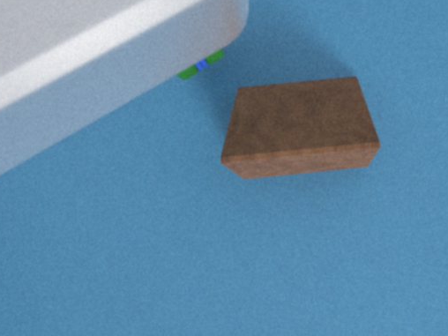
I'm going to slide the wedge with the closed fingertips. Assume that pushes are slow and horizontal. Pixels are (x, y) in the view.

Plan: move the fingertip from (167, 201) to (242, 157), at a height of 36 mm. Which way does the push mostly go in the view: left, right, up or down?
right

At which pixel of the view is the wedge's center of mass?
(301, 132)

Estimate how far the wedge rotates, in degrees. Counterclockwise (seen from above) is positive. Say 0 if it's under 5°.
0
